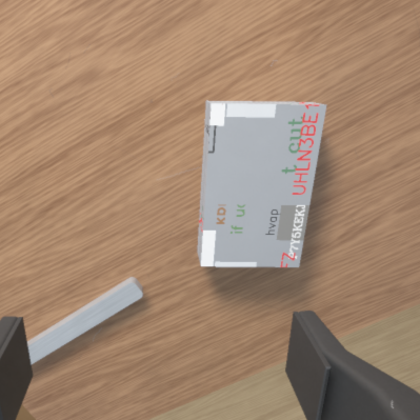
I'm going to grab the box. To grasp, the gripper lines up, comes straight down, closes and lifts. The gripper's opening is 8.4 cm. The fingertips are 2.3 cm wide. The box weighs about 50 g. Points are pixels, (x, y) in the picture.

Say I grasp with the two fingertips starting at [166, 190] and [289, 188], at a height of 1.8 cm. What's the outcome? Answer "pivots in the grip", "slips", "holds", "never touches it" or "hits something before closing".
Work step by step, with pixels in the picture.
Way in: a finger hits the box at [292, 207].
Answer: hits something before closing
